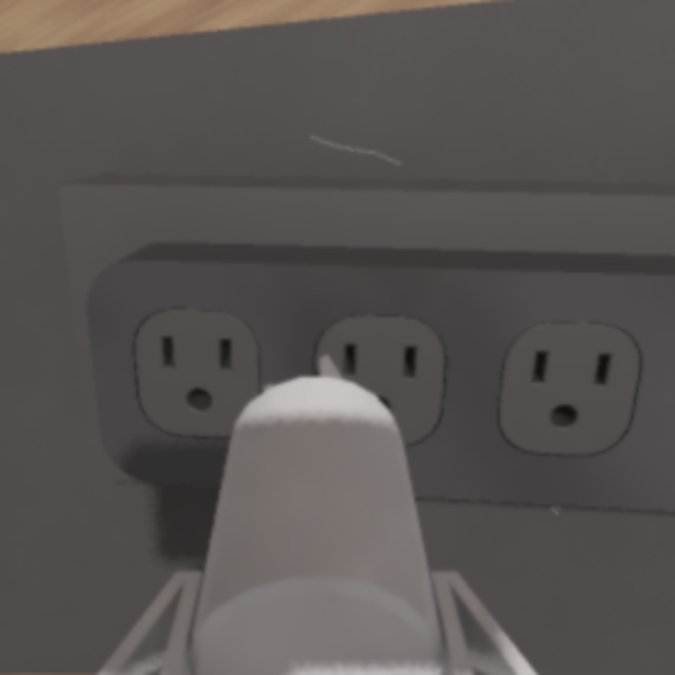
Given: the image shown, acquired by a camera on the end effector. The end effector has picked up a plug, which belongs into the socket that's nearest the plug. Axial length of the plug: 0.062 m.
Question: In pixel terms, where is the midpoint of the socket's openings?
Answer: (378, 383)
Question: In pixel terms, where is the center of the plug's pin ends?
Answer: (316, 401)
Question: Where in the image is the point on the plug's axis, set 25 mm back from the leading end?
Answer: (316, 479)
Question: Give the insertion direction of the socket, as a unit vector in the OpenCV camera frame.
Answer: [0.09, -0.33, 0.94]
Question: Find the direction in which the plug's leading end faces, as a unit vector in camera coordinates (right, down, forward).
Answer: [0.00, -0.45, 0.89]
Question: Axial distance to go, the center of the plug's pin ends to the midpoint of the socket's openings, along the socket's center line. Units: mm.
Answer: 11.3 mm
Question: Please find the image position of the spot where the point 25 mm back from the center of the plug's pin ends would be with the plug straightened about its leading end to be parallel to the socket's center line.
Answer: (303, 463)
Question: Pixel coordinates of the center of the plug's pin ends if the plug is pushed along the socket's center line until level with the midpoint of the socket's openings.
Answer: (321, 379)
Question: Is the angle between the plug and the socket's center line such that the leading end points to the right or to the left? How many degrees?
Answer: 6 deg left
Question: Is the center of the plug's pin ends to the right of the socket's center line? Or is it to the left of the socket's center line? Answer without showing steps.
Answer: left
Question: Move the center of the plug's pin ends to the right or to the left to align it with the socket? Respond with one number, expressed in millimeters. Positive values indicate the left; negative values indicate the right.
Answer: -12.4
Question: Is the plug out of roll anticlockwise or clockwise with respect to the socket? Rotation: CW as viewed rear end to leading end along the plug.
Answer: anticlockwise
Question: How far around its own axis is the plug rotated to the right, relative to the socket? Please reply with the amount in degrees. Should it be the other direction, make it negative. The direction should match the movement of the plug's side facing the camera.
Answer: -30
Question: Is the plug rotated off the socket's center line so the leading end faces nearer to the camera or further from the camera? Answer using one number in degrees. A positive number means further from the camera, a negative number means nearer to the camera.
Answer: -7
